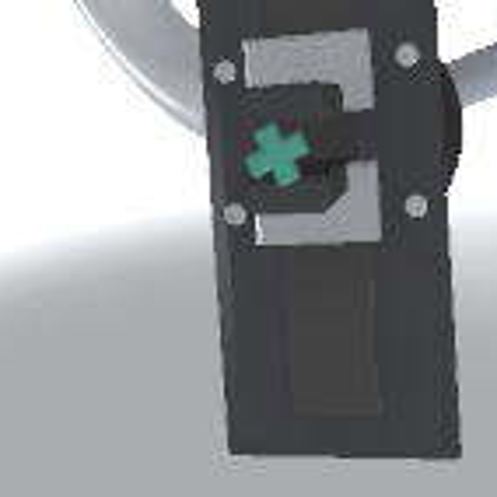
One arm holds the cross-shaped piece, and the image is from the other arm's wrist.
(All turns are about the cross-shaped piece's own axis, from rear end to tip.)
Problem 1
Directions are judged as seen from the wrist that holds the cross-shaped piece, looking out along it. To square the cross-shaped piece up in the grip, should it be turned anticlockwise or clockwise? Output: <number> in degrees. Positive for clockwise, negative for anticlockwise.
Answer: -22.8
